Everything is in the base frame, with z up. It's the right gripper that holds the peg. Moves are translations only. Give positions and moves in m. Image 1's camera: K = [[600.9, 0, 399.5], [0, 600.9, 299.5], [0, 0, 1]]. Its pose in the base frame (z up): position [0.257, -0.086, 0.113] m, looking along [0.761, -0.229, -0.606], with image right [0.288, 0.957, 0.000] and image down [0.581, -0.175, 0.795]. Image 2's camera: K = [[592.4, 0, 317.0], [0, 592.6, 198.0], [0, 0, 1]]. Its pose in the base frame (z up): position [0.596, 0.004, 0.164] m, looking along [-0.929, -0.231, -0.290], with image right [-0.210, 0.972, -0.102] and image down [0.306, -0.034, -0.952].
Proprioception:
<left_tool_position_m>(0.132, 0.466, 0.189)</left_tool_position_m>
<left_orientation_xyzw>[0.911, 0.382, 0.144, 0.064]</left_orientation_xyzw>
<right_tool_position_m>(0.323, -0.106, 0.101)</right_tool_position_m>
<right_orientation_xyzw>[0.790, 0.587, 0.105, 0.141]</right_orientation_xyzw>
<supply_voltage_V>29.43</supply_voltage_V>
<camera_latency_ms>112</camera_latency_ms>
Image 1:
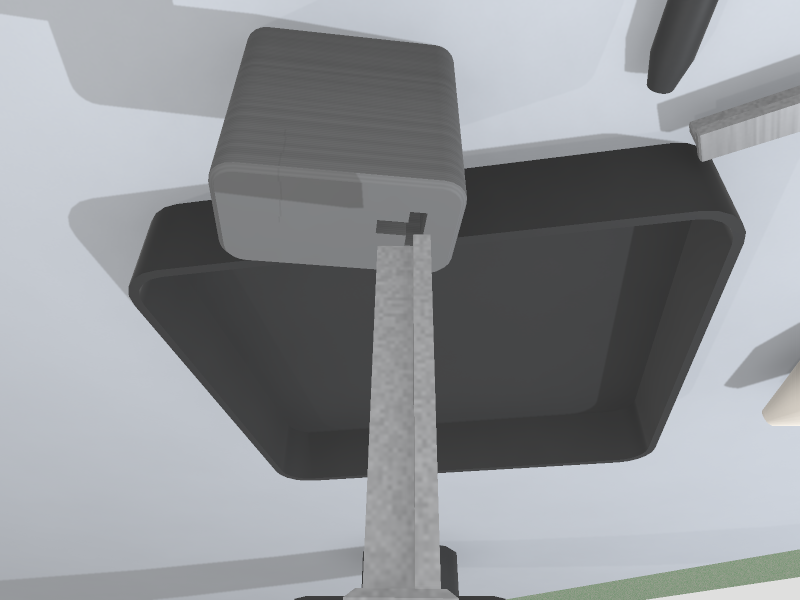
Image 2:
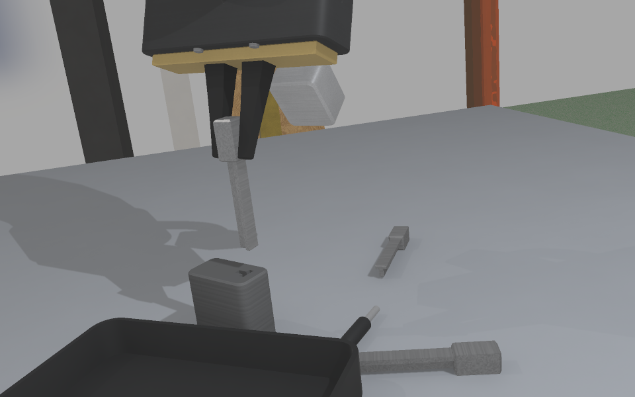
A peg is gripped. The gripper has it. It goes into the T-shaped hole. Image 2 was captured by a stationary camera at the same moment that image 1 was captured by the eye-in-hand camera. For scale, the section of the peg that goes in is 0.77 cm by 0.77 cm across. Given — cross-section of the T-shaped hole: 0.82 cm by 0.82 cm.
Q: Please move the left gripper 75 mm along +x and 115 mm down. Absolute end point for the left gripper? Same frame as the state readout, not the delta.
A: (0.207, 0.466, 0.074)
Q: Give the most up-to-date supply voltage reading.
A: 29.43 V
